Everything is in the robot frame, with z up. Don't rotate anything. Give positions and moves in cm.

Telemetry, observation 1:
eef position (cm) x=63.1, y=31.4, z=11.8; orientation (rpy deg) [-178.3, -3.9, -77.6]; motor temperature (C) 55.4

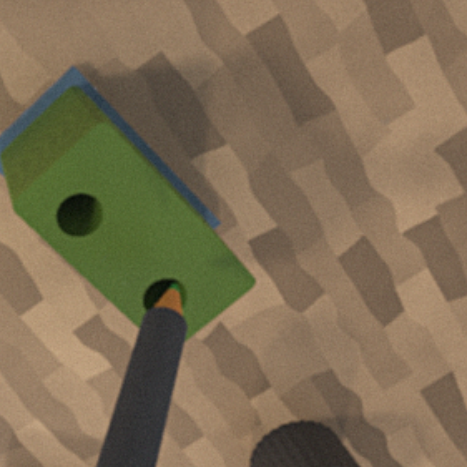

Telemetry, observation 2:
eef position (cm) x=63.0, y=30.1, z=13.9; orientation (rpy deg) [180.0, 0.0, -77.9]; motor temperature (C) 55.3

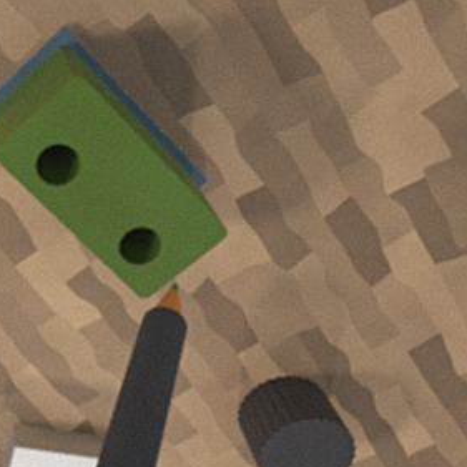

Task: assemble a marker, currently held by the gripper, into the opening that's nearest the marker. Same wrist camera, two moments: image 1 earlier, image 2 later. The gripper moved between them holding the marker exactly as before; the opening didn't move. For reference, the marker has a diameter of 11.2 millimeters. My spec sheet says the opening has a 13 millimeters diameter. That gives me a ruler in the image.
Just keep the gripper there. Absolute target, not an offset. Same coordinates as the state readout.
x=63.0, y=30.1, z=13.9
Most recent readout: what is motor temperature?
55.3 C
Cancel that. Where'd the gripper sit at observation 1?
x=63.1, y=31.4, z=11.8
